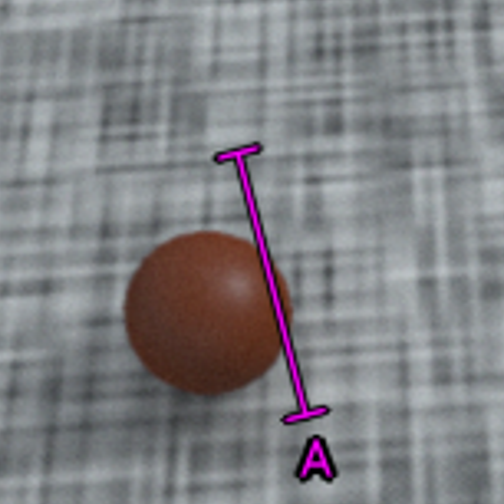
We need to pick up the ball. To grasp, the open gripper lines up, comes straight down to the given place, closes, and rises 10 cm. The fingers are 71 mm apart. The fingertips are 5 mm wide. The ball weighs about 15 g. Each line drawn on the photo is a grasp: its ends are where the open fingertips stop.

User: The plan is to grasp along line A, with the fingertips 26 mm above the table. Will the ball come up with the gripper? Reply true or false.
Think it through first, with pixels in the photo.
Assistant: Open fingertips: [238, 153] and [305, 415]
Way in: clear.
The fingers overlap it by 5 mm from their tips.
They meet a corner or a slope.
That's too steep for friction to hold.
Answer: false
